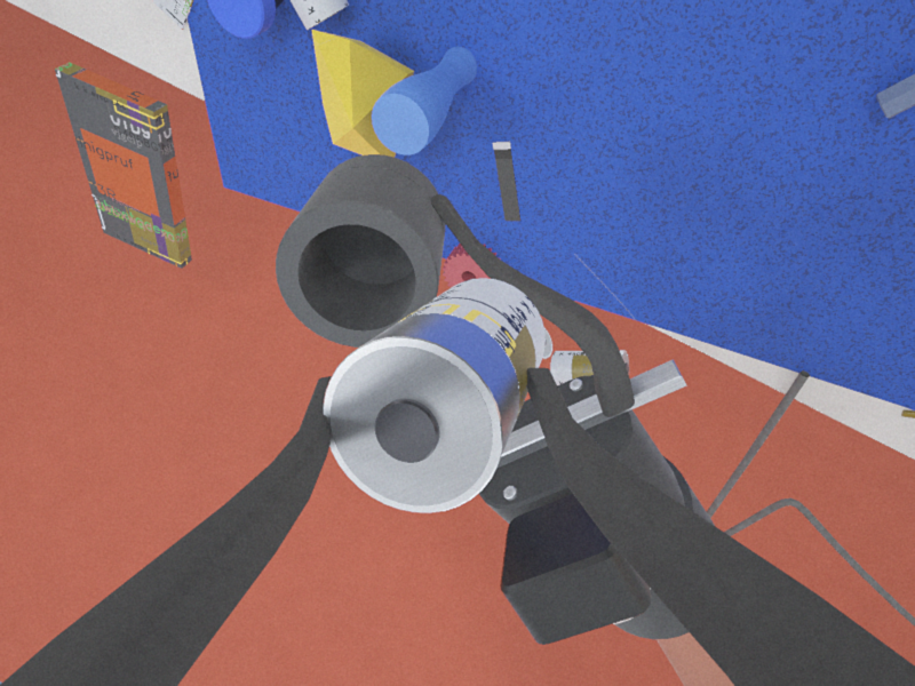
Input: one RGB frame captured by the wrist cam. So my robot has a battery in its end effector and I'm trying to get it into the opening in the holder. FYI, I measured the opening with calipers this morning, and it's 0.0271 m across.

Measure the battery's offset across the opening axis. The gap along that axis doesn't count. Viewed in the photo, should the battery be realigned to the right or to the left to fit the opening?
Left
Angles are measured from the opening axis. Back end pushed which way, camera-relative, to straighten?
Away from the camera.
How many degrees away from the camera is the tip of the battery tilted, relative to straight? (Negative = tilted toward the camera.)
14°
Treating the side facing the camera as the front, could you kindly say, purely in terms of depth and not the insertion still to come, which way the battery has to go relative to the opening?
Toward the front
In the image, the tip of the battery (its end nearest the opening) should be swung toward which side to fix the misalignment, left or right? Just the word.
left
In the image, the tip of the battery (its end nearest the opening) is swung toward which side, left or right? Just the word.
right
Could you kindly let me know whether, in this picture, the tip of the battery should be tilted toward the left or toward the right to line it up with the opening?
The tip should be tilted toward the left.
